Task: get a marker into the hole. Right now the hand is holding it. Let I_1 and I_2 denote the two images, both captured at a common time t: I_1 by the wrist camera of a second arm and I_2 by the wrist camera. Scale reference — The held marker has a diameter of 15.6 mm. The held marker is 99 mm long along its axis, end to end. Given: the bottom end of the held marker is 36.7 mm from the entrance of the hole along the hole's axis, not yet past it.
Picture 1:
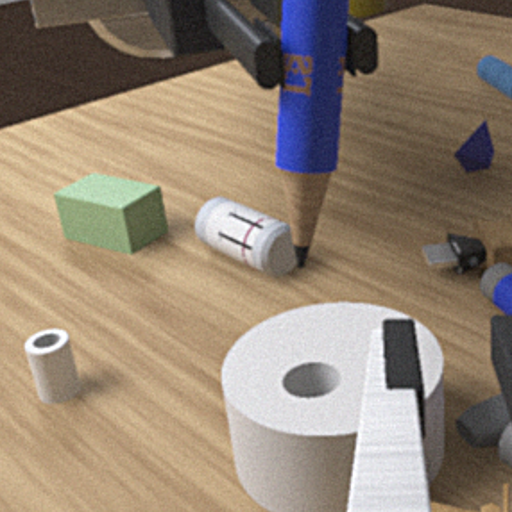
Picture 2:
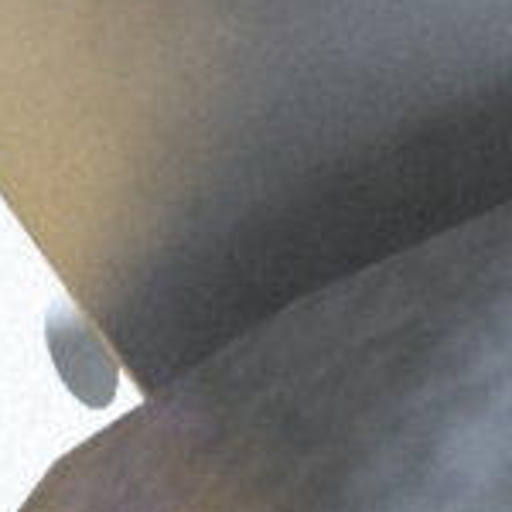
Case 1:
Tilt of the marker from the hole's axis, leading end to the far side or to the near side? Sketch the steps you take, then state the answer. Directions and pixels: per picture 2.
Leading end at (323, 236)
10 mm back along its center line: (381, 198)
If it were straight, that would be at (390, 204)
The difference has a component of 4.2 px to the near side
At about 2.26 px/mm, that's 4.2 / 2.26 = 1.9 mm
Its back end leans asin(1.9 / 10) = 11° that way, so its leading end points to the far side
Final answer: Far side
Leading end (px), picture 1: (300, 267)
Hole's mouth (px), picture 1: (311, 379)
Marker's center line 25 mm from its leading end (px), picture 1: (306, 175)
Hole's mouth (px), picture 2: (82, 349)
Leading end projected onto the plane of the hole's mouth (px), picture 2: (83, 347)
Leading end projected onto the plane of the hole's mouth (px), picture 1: (312, 380)
